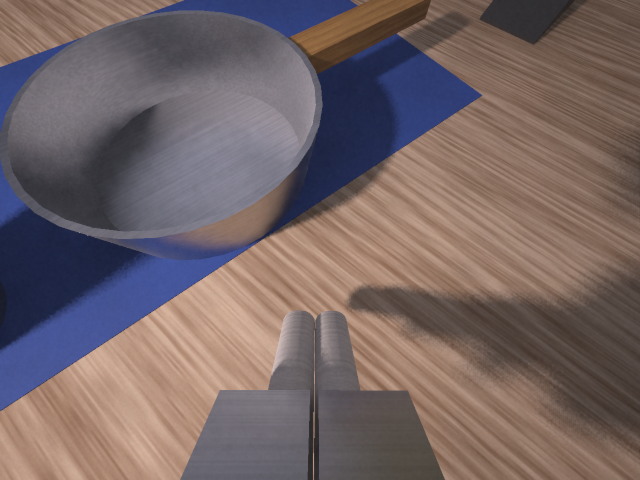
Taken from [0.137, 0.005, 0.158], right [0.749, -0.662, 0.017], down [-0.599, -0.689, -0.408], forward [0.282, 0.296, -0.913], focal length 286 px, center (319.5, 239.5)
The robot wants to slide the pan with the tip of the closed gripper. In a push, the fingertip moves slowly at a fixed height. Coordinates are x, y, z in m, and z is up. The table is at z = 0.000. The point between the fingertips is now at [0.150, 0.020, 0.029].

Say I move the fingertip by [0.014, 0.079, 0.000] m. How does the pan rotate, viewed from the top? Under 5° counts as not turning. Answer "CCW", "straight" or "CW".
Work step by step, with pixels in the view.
The push goes from [315, 320] to [238, 188].
In the view, it goes mostly up.
The center of mass is at [204, 139]. Projected to the push's height, it's at [197, 125].
The push's line passes through the center of mass.
Pushing up, through the center of mass, slides it with almost no turn.
Answer: straight

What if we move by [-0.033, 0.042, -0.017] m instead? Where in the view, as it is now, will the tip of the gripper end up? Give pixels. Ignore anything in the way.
[211, 304]

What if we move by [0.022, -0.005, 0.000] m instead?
[359, 296]
